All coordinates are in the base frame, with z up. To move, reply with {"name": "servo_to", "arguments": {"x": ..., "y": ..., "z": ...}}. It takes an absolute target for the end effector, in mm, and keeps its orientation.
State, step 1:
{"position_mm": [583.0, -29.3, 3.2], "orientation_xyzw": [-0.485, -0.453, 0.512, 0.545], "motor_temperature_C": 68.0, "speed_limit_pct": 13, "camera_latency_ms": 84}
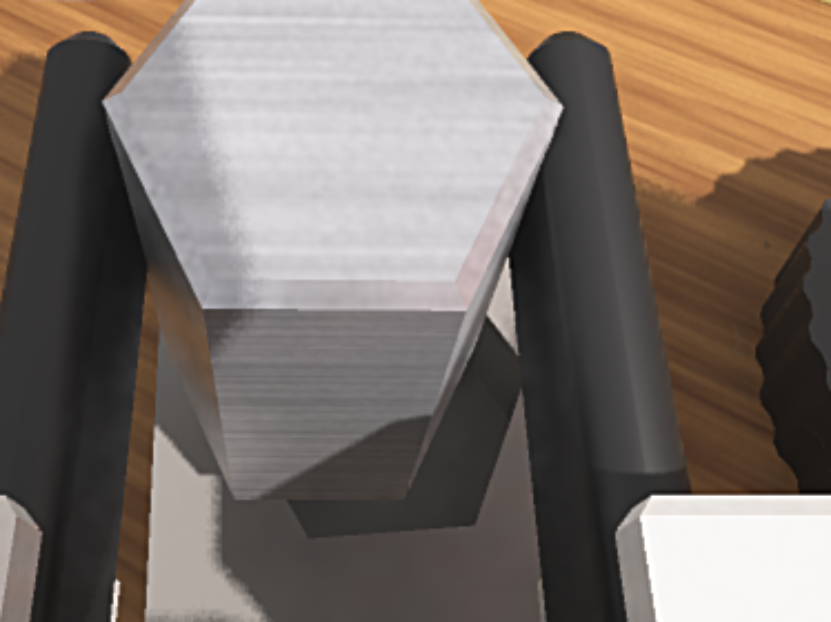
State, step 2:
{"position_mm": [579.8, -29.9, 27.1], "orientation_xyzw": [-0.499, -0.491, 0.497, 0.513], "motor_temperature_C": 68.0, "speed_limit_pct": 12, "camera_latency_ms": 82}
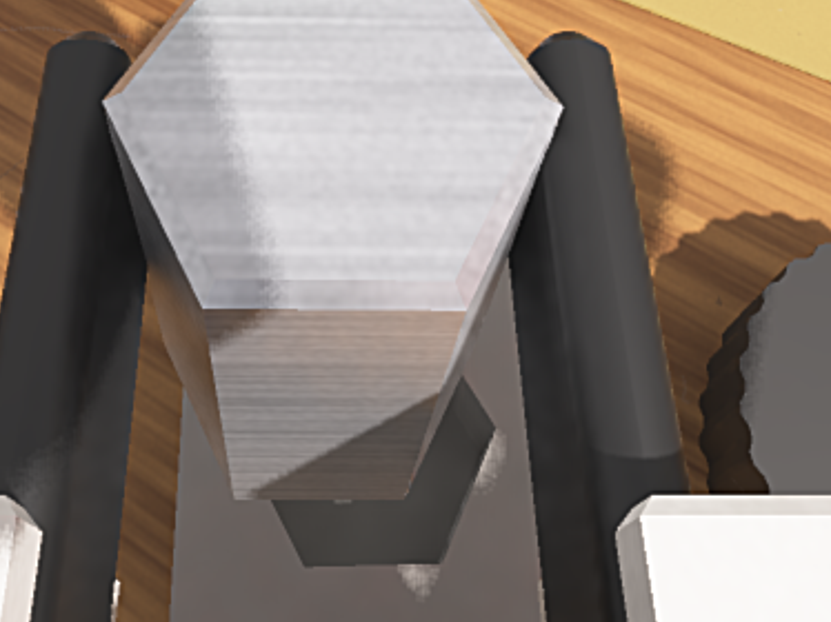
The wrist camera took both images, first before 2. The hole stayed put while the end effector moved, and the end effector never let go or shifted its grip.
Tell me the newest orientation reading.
[-0.499, -0.491, 0.497, 0.513]
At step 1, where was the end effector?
[583.0, -29.3, 3.2]
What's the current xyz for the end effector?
[579.8, -29.9, 27.1]
